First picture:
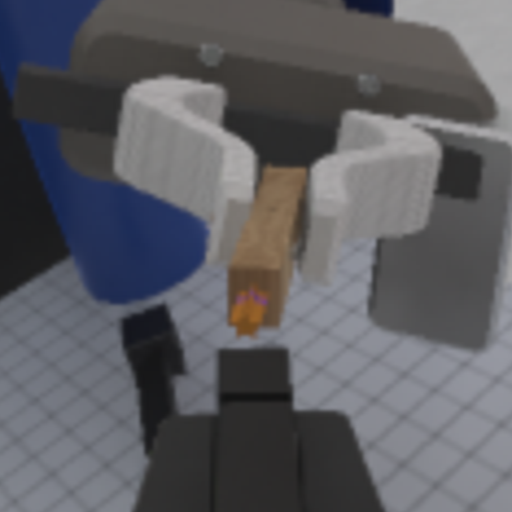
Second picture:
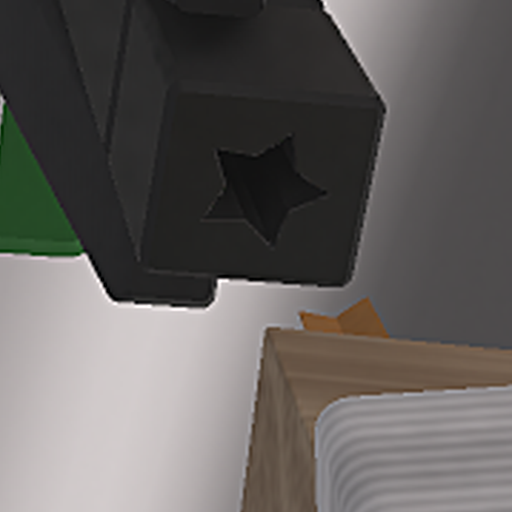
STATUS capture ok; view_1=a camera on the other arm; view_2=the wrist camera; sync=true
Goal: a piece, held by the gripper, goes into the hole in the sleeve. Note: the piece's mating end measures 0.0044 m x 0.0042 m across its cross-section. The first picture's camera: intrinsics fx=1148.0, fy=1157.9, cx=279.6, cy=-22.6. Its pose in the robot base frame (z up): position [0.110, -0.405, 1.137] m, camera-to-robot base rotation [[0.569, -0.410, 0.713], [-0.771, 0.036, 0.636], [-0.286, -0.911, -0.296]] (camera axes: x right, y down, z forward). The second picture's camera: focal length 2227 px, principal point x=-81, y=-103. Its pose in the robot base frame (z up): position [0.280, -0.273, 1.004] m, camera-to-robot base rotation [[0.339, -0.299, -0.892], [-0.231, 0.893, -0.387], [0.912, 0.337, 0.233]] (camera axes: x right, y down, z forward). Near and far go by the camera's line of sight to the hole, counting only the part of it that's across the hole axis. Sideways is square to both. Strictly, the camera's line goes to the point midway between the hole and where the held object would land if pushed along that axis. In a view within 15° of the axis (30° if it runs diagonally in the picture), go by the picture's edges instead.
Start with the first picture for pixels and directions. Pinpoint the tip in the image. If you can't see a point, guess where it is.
x=245, y=327
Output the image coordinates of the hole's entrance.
x=253, y=379
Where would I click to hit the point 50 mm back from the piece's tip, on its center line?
x=282, y=204
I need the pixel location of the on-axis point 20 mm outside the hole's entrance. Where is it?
x=251, y=302
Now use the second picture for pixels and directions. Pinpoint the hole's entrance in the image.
x=262, y=189
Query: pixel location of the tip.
x=340, y=345
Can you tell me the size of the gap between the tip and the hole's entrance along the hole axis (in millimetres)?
11.6 mm
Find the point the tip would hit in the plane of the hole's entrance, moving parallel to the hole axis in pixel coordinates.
x=279, y=211
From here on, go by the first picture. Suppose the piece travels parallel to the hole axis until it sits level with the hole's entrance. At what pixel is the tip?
x=246, y=373
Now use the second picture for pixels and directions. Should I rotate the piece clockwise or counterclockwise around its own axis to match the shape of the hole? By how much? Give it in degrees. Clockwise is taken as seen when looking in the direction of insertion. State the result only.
clockwise, 0.9°
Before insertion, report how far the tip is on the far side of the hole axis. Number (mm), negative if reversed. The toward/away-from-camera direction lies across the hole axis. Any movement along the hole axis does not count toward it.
1.3
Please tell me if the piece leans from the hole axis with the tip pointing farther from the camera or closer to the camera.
farther
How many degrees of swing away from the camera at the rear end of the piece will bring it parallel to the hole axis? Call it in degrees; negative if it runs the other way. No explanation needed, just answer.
9.7
